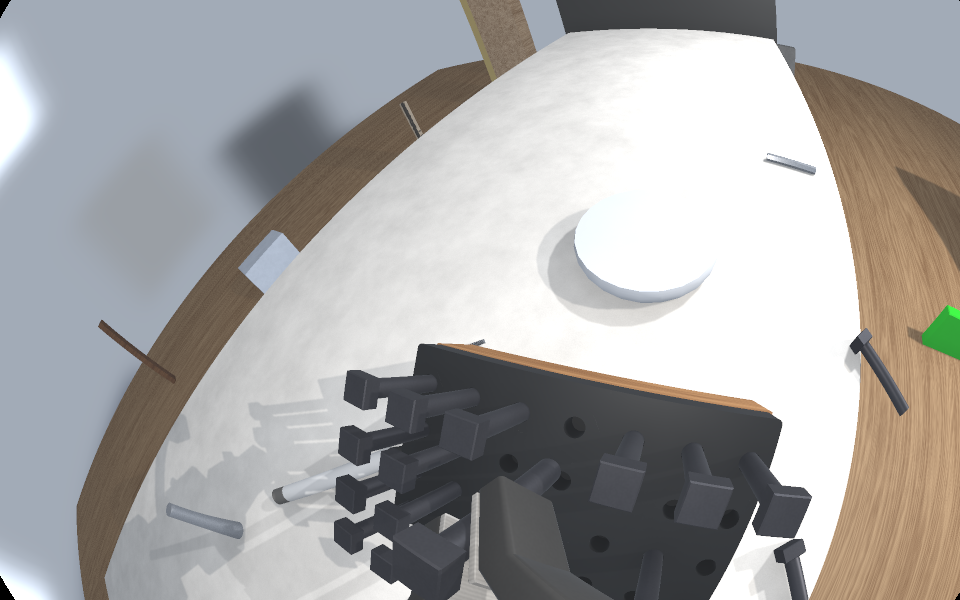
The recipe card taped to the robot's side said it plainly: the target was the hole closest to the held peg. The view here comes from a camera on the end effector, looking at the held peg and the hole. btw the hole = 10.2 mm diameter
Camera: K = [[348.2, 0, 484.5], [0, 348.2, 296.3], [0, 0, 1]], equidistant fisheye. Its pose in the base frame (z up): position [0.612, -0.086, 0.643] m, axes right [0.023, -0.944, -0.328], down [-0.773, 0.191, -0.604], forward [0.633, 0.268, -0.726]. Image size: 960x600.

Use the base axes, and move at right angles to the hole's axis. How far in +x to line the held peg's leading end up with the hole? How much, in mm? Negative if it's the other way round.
7.8
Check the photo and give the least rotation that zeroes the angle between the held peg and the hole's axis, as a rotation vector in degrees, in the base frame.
[5, 3, 2]
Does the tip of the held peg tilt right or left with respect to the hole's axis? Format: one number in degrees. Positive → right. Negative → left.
5
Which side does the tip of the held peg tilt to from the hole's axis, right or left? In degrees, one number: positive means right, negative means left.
5
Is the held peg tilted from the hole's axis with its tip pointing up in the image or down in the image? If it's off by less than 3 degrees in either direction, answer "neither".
up
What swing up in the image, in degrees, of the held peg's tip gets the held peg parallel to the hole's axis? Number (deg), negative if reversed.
-4
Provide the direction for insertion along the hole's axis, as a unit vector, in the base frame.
[0.45, -0.20, -0.87]
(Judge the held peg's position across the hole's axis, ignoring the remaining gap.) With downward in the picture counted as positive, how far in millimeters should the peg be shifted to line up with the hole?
-9.1 mm
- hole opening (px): [574, 427]
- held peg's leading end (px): [548, 470]
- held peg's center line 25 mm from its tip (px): [515, 499]
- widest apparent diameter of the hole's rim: 22 px
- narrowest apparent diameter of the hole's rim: 21 px
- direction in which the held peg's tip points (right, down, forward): [0.55, 0.06, 0.83]
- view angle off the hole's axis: 19 degrees
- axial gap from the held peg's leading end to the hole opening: 34.4 mm
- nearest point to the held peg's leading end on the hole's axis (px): [550, 447]
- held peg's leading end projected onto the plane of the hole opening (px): [572, 446]
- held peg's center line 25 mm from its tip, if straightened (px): [521, 495]
